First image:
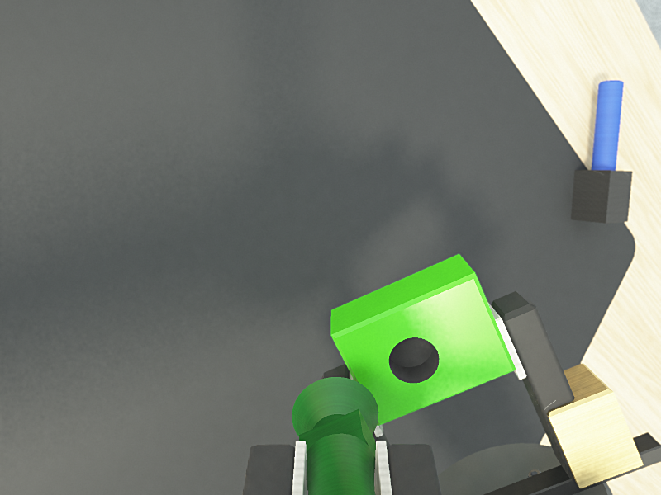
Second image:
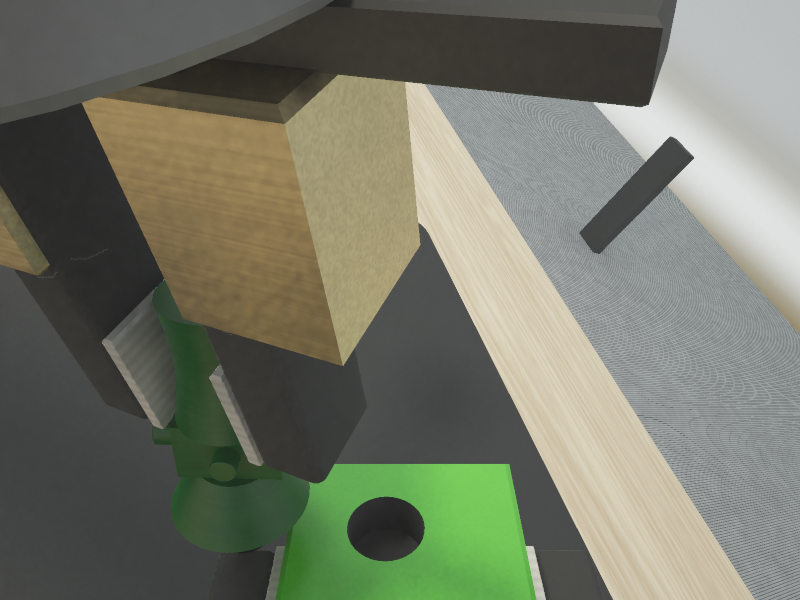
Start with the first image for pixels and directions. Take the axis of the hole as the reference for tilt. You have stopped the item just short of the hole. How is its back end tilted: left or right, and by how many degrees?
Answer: Right, 3°

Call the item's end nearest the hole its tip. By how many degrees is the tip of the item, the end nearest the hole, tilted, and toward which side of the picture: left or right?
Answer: 3° to the left

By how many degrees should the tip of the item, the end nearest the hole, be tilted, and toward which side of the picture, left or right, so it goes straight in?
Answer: 3° to the right

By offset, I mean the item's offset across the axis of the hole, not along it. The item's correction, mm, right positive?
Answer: 27 mm

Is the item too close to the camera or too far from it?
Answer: Too far

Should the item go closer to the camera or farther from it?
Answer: Closer

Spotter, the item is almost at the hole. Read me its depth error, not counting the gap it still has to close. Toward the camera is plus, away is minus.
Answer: -9 mm
